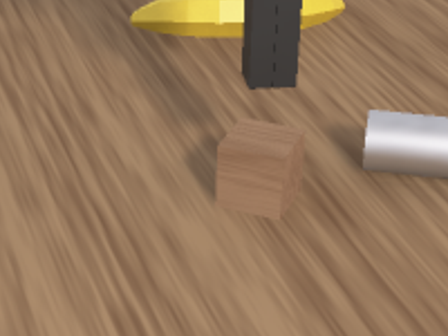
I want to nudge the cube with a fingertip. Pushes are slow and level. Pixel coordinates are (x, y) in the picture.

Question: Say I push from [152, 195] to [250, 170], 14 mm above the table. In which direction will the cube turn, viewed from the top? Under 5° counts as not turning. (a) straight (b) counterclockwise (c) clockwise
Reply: c
